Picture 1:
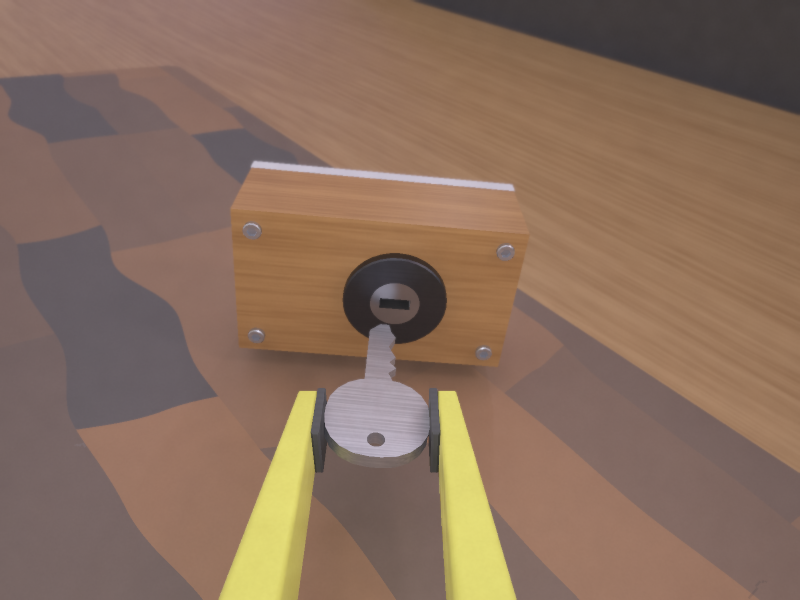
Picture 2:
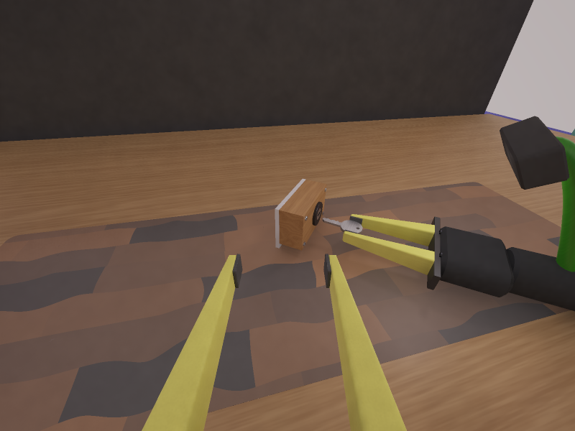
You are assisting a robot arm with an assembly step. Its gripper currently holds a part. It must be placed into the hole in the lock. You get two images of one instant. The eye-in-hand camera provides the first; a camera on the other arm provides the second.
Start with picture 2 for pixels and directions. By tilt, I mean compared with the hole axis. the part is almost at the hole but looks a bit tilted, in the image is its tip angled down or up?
its tip is angled up.

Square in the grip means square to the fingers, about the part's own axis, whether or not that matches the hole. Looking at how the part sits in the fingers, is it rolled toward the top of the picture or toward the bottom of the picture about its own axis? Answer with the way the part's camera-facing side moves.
Up

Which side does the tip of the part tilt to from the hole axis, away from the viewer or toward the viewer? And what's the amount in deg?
0°

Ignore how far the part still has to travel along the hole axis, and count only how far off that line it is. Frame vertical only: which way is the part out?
Toward the bottom

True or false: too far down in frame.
True
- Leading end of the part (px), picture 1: [384, 328]
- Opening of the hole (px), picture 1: [394, 304]
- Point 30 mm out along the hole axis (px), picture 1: [393, 375]
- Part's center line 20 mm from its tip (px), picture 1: [380, 378]
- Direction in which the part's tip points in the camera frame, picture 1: [0.03, -0.58, 0.81]
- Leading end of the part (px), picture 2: [322, 219]
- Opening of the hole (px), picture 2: [318, 214]
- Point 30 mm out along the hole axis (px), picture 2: [343, 220]
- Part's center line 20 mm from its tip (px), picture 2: [339, 224]
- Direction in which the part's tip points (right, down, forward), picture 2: [-0.91, -0.28, 0.32]
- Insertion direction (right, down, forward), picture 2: [-0.92, -0.25, 0.31]
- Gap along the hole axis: 6 mm
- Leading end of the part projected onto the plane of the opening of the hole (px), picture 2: [317, 217]
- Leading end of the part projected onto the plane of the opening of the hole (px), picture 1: [384, 315]

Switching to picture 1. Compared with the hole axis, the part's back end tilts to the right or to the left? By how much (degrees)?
Left, 2°

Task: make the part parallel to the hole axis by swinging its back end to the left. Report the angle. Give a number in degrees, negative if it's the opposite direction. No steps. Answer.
-2
